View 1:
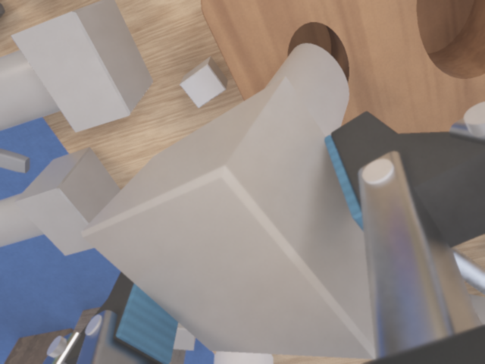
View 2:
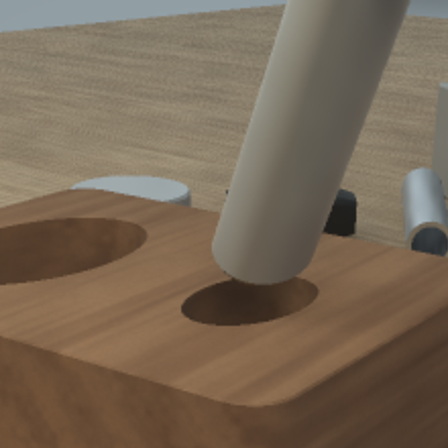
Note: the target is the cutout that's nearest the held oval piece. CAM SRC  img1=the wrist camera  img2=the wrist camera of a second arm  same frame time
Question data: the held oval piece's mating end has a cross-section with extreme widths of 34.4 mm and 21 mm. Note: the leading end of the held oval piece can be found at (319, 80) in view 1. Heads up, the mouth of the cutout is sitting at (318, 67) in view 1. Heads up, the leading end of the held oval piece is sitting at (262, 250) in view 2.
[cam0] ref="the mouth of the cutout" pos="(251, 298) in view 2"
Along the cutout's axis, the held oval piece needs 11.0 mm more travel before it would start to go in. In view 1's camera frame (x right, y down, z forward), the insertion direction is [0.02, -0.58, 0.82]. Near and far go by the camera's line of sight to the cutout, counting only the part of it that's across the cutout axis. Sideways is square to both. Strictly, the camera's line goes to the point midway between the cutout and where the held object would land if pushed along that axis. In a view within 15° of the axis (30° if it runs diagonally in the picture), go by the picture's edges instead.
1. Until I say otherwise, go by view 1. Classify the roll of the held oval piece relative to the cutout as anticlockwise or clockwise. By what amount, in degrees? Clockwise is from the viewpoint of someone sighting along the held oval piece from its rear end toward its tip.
anticlockwise, 13.4°
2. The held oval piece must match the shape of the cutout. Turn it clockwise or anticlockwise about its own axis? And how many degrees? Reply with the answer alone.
clockwise, 13.4°
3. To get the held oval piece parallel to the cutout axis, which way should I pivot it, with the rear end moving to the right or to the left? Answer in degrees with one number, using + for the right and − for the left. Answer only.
20.2
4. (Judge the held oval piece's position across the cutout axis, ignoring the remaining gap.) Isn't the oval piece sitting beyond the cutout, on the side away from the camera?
Yes
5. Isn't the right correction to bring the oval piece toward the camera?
Yes
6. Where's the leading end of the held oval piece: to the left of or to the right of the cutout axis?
left
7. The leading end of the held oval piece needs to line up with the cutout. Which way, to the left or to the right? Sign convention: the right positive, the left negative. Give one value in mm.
2.0
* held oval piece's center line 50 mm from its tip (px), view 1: (287, 144)
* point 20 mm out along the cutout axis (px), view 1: (326, 82)
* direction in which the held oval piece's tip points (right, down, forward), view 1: [0.36, -0.62, 0.69]
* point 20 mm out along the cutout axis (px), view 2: (253, 209)
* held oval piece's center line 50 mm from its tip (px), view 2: (339, 30)
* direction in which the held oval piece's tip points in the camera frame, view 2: [-0.28, 0.71, 0.65]
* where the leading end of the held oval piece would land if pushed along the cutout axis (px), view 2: (261, 298)
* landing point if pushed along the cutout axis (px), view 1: (315, 72)
